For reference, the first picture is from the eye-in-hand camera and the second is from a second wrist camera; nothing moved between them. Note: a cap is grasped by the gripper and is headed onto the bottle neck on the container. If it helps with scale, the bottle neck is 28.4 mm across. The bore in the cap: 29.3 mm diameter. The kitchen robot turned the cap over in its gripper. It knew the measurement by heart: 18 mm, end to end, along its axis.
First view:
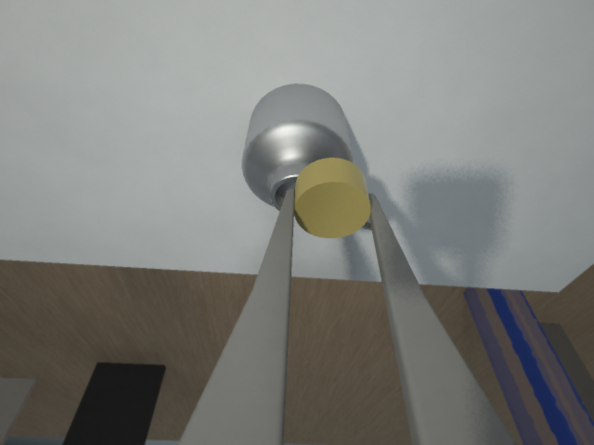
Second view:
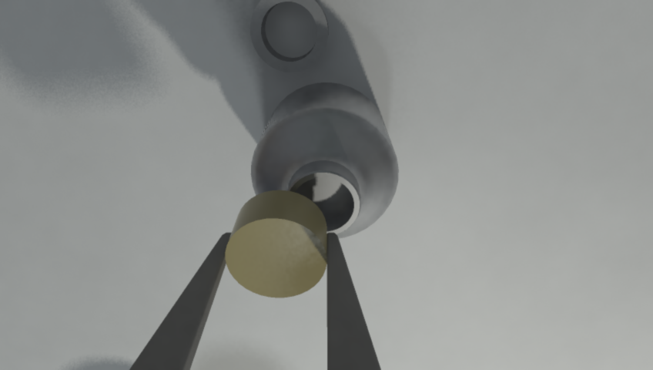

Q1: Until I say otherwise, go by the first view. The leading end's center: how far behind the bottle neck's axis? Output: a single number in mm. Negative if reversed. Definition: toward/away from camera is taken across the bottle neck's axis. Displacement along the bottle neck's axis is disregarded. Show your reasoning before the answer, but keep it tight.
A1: The first view: leading end at [330, 187], bottle neck at [297, 197]
The second view: leading end at [281, 228], bottle neck at [322, 205]
Let g be the gap along the axis, d the offset away from the first view's camera, and s the offset to the right in the first view
s ≈ 16.6 mm
In the first view it looks -5.2 mm out along the axis: 0.66 g + 0.75 d - 0.06 s = -5.2
In the second view it looks 9.7 mm out along the axis: 0.5 g - 0.85 d + 0.15 s = 9.7
Solving: g = 2.0 mm, d = -7.3 mm
Answer: -7.3
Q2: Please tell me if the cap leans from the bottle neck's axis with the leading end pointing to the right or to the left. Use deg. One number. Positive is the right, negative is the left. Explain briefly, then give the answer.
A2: Leading end at [330, 187]
10 mm back along its center line: [331, 200]
If it were straight, that would be at [331, 200]
The difference has a component of 0.4 px to the left
At about 2.14 px/mm, that's 0.4 / 2.14 = 0.2 mm
Its rear end leans asin(0.2 / 10) = 1° that way, so its leading end points to the right
Answer: 1
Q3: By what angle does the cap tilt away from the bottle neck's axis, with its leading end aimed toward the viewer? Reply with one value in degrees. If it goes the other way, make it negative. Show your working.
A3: If it were straight, the cap would be seen about 40° from end-on
It's seen about 38° from end-on
Its rear end leans 40 - 38 = 2° toward the viewer, so its leading end points away from the viewer
Answer: -2
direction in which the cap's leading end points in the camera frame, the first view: [0.03, -0.70, 0.72]
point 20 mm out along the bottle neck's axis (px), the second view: [321, 236]
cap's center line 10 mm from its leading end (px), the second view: [278, 245]
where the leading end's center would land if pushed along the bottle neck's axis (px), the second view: [282, 226]
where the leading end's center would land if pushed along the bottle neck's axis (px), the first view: [330, 184]
